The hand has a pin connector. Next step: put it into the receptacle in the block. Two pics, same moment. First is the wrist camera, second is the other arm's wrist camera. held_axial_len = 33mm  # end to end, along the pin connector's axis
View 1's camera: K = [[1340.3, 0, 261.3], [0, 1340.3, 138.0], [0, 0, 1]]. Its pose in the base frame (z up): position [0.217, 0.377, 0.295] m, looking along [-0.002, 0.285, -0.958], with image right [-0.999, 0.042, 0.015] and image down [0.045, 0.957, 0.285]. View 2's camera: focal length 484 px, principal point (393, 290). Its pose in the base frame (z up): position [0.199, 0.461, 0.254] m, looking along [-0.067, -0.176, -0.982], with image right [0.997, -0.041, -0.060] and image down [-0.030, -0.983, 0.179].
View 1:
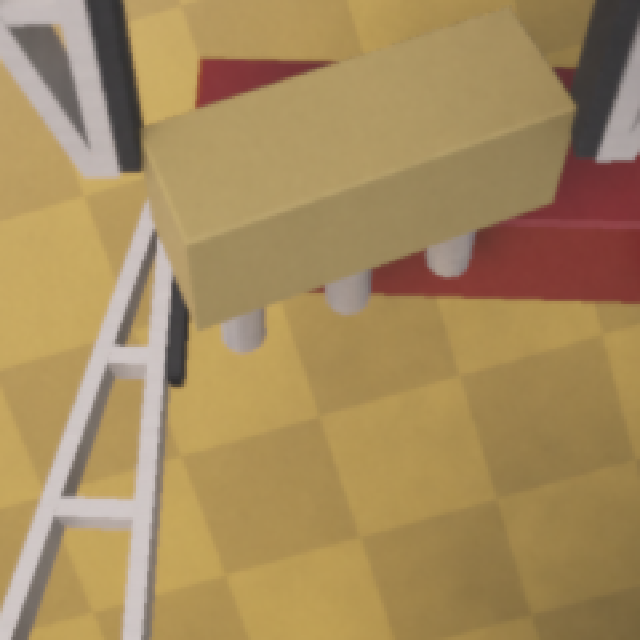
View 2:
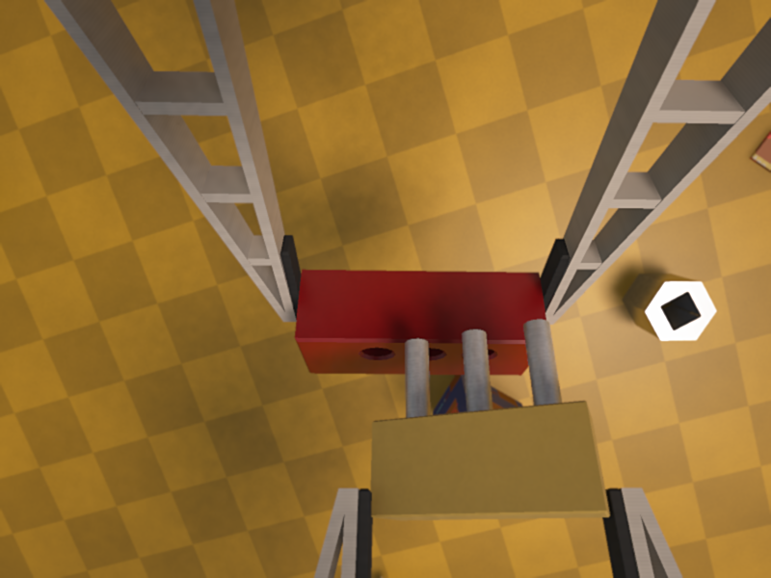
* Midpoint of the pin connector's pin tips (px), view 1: (347, 295)
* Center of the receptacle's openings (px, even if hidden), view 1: (410, 162)
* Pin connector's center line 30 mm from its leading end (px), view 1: (356, 133)
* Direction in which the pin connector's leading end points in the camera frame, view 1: [0.02, 0.58, 0.81]
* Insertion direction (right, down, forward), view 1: [0.02, 0.58, 0.81]
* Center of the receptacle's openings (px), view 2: (428, 354)
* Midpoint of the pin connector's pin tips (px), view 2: (473, 334)
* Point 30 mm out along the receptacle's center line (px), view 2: (432, 492)
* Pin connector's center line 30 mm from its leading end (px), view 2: (486, 500)
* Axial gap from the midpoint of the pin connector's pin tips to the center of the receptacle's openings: 3 mm
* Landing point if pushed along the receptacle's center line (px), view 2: (472, 320)
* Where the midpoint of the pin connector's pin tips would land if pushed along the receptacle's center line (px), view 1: (346, 308)

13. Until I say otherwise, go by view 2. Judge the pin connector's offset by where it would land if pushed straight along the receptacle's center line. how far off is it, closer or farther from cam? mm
closer, 18 mm

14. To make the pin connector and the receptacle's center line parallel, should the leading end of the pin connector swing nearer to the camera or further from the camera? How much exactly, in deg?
0°

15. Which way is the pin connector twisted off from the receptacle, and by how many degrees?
Counterclockwise, 25°

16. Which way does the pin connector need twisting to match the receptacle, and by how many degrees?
Clockwise, 25°

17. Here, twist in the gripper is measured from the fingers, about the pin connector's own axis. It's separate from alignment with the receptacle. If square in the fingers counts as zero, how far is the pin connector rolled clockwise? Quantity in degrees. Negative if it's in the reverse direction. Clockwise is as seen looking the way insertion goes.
-20
